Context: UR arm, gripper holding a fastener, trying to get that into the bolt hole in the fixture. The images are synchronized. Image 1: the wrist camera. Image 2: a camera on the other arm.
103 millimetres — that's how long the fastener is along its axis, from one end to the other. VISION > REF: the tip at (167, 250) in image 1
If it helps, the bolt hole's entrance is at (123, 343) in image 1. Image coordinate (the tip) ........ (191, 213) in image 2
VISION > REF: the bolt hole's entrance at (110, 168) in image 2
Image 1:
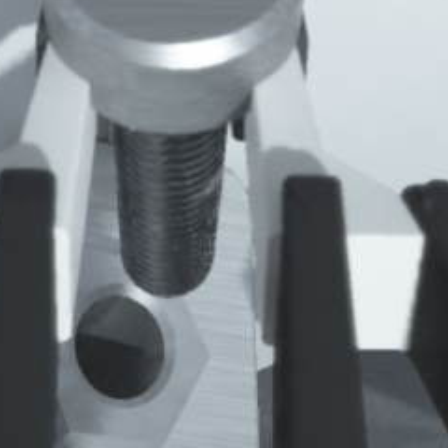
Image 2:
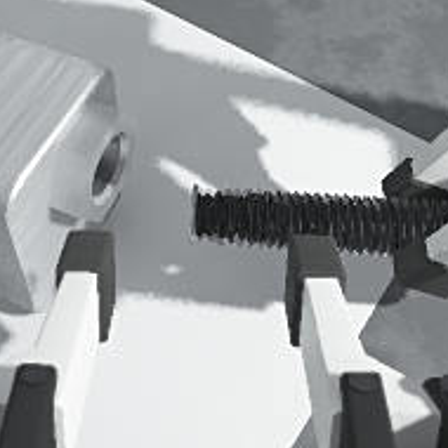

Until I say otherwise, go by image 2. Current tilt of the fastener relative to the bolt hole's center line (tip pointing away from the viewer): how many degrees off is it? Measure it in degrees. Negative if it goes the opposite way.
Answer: -12
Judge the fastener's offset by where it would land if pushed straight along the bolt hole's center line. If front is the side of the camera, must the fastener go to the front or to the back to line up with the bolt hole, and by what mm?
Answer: To the front, 8 mm.
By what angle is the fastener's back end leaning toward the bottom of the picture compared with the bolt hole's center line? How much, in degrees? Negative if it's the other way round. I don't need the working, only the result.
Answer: -17
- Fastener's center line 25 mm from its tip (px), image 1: (169, 195)
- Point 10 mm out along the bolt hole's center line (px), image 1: (138, 328)
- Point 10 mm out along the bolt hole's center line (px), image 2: (138, 178)
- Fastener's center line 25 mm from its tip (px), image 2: (268, 218)
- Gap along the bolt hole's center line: 29 mm
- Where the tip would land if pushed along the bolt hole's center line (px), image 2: (113, 184)
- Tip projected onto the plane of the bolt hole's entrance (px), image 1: (122, 297)
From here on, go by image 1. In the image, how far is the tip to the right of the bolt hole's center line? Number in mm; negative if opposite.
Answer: 0
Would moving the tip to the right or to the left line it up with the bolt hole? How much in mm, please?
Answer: 0 mm
